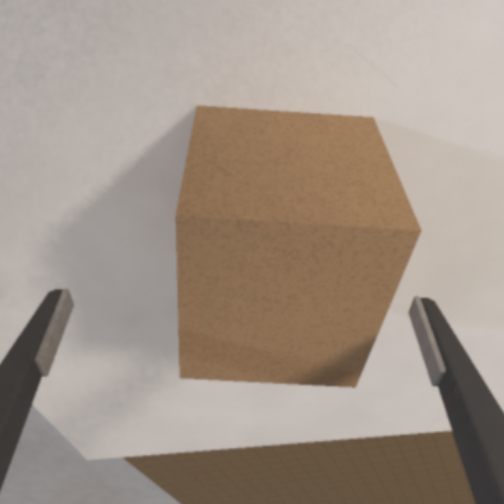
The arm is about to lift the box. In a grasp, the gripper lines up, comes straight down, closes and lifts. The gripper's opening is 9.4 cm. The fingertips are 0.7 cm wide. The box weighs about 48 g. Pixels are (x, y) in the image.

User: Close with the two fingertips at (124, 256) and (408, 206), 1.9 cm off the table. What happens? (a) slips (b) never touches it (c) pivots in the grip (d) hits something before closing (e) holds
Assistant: e
